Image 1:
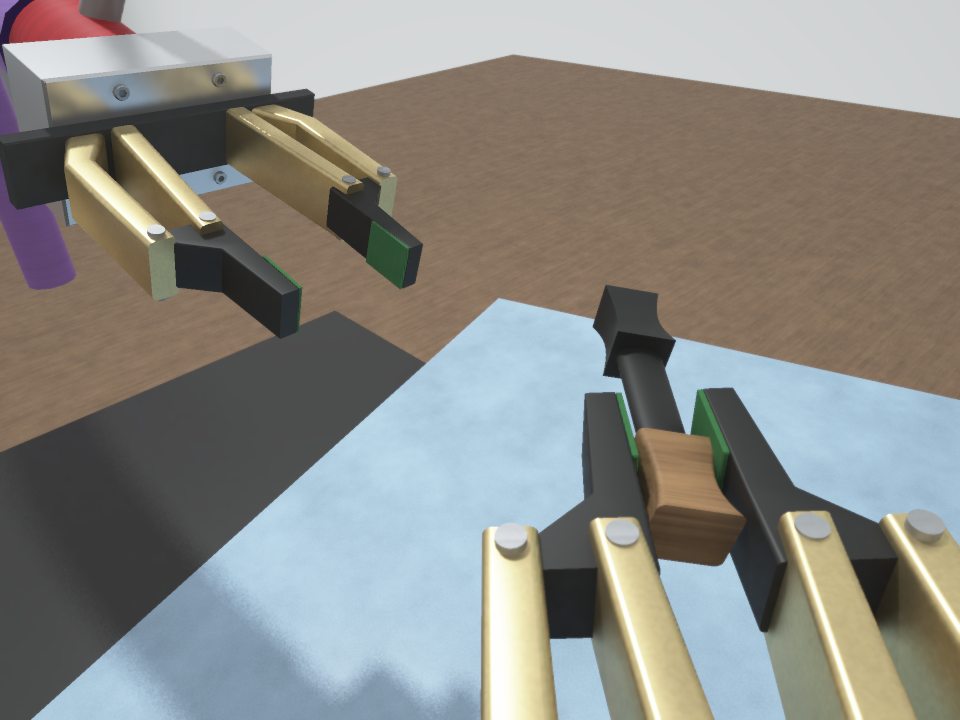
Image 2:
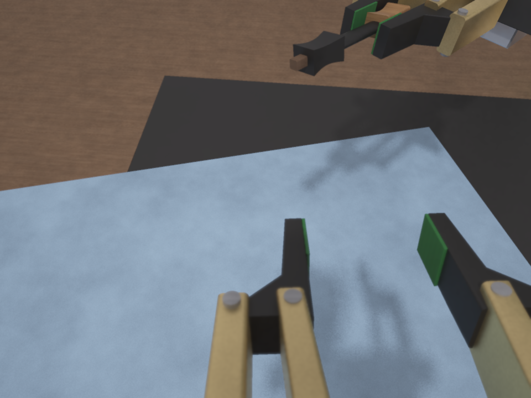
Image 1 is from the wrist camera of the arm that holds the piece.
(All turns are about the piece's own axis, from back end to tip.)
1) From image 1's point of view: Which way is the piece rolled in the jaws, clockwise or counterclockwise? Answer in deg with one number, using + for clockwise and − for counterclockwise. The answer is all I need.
+13
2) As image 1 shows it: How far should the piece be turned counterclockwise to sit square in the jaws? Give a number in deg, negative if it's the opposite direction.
+13
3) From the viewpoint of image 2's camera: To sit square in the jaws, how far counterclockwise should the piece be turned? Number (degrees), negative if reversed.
-13
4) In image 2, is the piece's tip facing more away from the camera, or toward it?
toward
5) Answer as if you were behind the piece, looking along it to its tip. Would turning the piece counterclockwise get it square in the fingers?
yes
